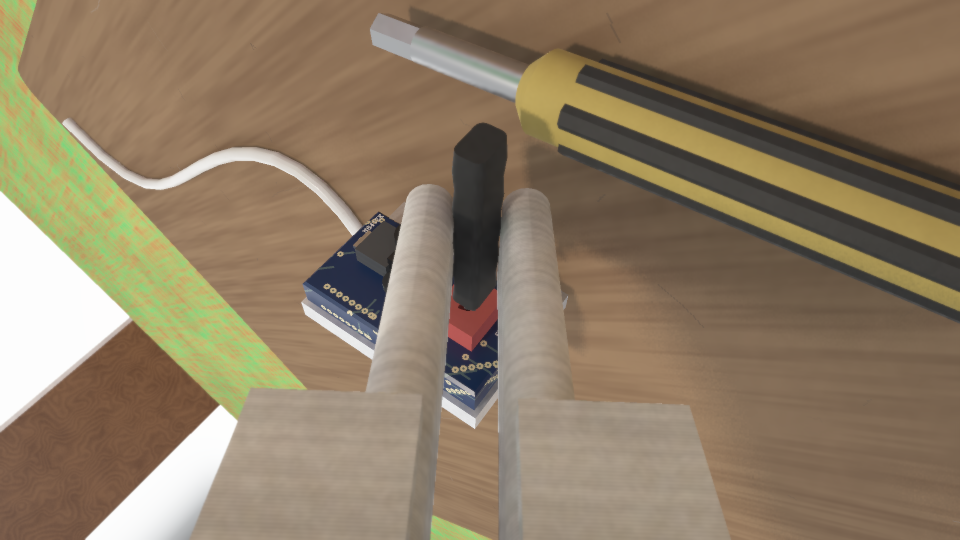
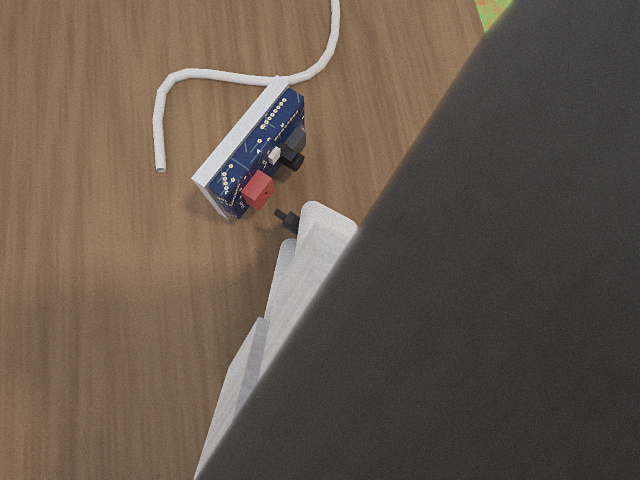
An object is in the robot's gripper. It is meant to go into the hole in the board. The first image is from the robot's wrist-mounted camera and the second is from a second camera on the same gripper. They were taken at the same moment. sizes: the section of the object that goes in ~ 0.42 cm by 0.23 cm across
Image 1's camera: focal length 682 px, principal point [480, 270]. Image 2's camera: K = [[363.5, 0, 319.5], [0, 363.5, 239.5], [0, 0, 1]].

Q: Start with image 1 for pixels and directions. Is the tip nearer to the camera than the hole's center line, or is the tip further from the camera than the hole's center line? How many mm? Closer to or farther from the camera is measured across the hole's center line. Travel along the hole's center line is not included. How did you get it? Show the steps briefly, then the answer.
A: Image 1: tip at [474, 304], hole at [468, 303]
Image 2: tip at [275, 212], hole at [265, 195]
Let g be the gap along the axis, d the offset away from image 1's camera, and s the offset to the right in image 1
s ≈ 1.2 mm
In image 1 it looks -0.1 mm out along the axis: 0.54 g + 0.84 d - 0.01 s = -0.1
In image 2 it looks 6.6 mm out along the axis: 0.96 g + 0.27 d + 0.1 s = 6.6
Solving: g = 8.3 mm, d = -5.4 mm
=> nearer, 5.4 mm

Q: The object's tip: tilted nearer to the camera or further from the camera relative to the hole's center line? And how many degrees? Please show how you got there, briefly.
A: If it were straight, the object would be seen about 33° from end-on
It's seen about 33° from end-on
Its rear end leans 33 - 33 = 0°
=> 0°
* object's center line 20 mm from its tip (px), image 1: [476, 242]
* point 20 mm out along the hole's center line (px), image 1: [470, 246]
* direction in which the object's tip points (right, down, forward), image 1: [-0.03, 0.58, 0.81]
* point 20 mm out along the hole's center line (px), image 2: [307, 223]
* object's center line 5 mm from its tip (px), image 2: [286, 219]
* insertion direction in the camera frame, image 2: [-0.83, -0.55, 0.11]
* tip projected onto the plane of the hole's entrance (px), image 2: [257, 200]
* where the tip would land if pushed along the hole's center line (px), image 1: [473, 325]

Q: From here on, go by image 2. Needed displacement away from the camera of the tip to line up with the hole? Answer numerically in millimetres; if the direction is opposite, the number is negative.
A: 4.7

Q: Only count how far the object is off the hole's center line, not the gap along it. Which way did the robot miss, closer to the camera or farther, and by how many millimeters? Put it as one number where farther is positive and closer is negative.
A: -4.7 mm
